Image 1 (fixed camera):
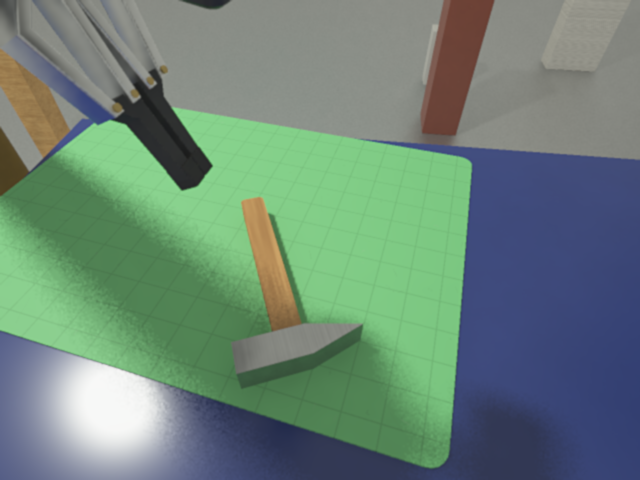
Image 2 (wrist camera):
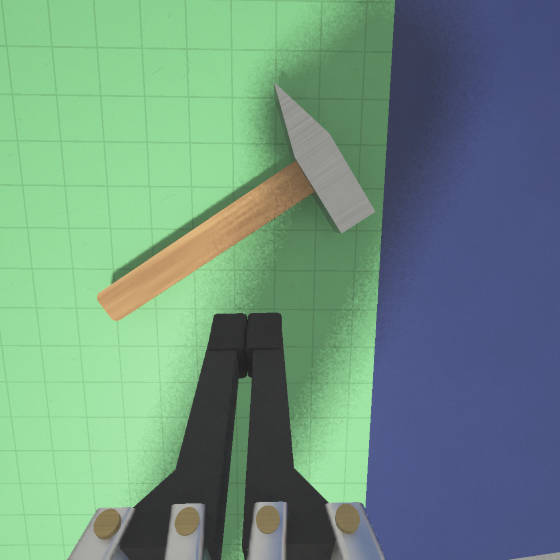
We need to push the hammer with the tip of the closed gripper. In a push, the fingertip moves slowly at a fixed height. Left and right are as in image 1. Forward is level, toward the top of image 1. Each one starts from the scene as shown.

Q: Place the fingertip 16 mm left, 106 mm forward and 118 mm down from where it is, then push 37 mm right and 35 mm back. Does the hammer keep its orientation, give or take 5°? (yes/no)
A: no

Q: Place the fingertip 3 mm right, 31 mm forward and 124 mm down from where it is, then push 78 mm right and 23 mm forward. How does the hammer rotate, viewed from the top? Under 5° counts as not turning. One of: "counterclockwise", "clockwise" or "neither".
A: clockwise

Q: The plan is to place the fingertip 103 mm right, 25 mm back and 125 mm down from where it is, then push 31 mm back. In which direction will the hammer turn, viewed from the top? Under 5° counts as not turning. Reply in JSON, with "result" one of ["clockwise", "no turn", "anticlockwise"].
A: {"result": "clockwise"}

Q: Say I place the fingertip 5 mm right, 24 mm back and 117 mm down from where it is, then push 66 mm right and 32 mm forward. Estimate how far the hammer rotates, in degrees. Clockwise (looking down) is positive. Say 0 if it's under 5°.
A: 41

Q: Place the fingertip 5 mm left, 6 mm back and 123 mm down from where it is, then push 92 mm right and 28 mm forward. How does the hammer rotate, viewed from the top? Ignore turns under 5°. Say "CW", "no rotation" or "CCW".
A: CW
